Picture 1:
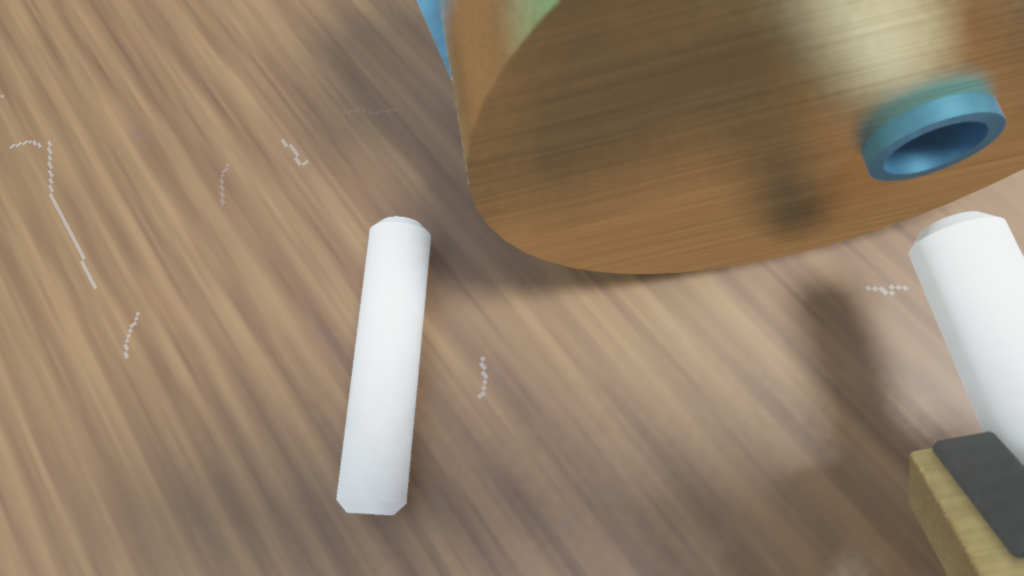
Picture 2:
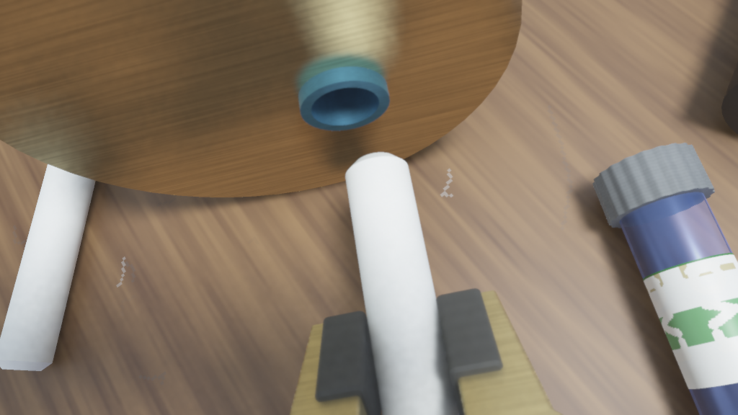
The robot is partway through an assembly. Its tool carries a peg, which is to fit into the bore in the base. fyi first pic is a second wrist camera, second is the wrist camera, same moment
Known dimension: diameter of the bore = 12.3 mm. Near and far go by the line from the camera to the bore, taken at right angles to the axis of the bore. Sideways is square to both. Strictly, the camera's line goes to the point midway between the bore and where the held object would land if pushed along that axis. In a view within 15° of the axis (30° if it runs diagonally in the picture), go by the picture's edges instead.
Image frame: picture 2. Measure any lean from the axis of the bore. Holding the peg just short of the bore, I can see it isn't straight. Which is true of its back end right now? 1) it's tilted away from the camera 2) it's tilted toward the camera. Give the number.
2
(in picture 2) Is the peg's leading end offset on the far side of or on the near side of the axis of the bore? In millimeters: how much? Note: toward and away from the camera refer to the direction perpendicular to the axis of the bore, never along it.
9 mm to the far side
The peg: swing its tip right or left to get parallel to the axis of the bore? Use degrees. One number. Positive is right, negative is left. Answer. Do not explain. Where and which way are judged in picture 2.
-0.2
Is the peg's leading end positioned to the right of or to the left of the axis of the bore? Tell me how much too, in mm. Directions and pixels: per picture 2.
4 mm right
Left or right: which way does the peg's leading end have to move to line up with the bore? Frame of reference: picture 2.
left
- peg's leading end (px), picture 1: (950,226)
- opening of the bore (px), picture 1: (934,149)
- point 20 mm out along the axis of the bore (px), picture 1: (997,293)
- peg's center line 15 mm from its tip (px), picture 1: (996,328)
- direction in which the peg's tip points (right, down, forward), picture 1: [-0.15, -0.90, 0.40]
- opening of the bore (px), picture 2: (345,107)
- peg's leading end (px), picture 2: (375,163)
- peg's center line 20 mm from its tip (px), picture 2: (393,263)
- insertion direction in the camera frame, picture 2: [-0.16, -0.92, 0.36]
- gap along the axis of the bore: 8 mm
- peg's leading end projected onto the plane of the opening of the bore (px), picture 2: (368,128)
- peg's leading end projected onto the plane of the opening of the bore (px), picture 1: (929,178)
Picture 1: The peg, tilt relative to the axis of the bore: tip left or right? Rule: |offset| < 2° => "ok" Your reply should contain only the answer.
ok
